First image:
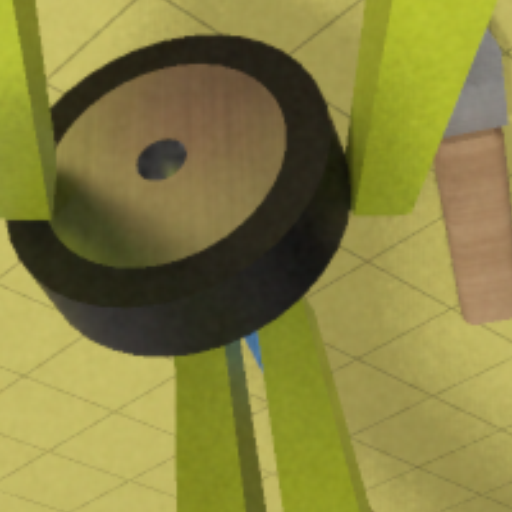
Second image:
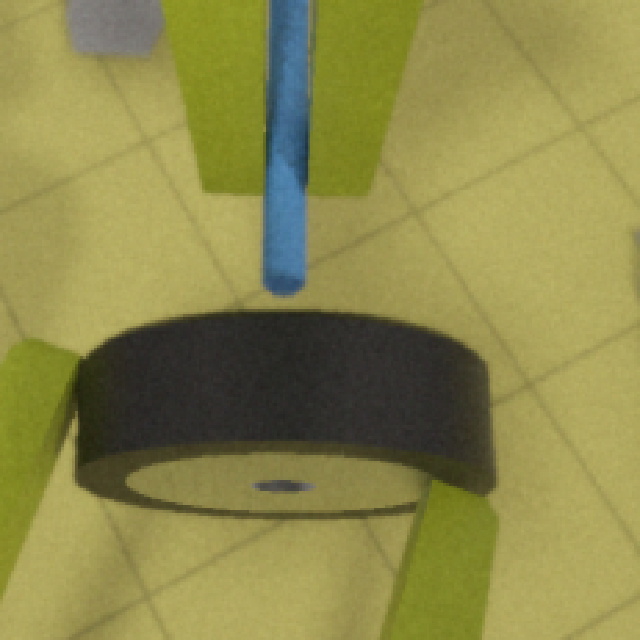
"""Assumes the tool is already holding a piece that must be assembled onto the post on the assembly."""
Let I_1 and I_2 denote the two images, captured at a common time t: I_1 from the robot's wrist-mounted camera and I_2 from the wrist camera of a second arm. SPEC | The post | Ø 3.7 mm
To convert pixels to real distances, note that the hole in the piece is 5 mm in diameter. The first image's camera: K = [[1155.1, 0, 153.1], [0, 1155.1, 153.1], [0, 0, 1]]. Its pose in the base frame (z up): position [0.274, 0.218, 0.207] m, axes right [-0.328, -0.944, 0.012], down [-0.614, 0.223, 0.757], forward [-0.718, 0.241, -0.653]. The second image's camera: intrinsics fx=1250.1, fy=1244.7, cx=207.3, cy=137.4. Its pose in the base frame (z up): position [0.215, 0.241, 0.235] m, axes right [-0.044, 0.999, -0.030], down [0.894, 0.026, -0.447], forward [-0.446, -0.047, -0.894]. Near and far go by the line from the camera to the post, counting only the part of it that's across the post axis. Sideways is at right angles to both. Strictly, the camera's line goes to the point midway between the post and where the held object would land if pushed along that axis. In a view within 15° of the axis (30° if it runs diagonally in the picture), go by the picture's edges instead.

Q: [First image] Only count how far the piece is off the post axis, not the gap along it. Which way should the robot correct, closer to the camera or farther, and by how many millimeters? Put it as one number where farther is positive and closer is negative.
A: +1 mm
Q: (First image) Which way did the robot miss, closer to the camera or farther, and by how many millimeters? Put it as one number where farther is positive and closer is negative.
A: -1 mm
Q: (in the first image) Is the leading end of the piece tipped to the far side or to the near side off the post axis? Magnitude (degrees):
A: 0.7° to the near side
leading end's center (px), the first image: (193, 217)
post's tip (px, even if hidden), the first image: (213, 243)
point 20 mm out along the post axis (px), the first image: (149, 121)
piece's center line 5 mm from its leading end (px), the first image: (176, 187)
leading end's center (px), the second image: (282, 367)
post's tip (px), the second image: (283, 293)
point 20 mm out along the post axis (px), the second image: (279, 540)
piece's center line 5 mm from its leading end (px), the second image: (282, 430)
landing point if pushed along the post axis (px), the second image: (284, 287)
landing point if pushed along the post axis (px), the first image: (213, 255)
